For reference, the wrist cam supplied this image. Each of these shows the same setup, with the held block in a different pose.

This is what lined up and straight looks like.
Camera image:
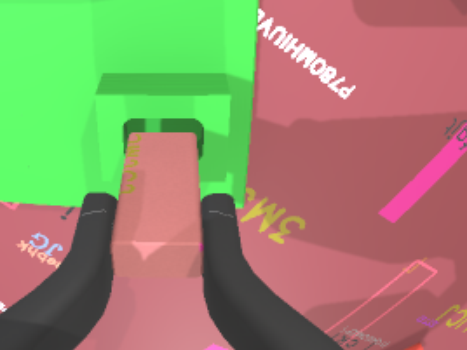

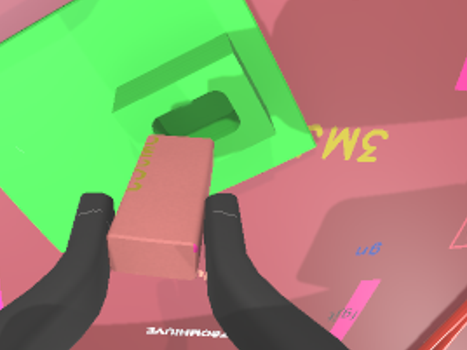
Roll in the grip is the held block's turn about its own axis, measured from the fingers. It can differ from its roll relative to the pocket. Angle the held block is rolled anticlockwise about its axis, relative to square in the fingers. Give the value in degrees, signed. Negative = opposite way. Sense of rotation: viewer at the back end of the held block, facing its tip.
-0.3
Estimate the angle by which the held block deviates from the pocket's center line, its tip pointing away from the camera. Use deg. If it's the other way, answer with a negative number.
6.0
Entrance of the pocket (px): [196, 124]
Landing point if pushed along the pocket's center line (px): [180, 144]
